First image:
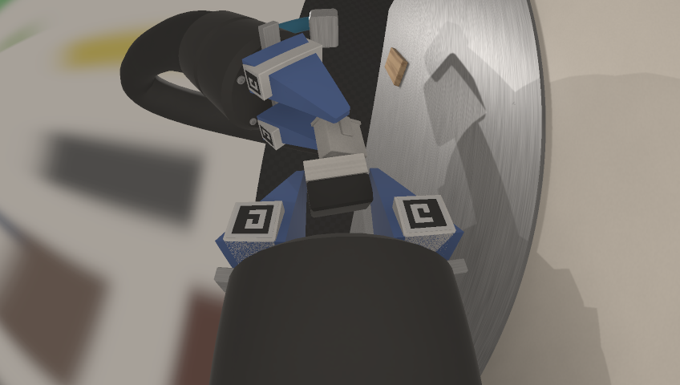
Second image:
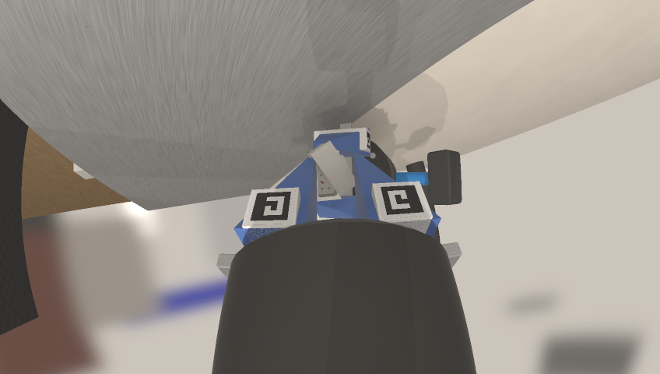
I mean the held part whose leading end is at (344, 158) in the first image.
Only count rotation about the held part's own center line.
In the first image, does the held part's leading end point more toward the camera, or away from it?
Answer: Toward

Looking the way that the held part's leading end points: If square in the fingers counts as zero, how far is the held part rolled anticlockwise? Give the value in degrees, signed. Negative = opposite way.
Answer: +31.8

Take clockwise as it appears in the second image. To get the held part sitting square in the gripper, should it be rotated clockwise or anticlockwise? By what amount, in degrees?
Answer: 31.8° clockwise
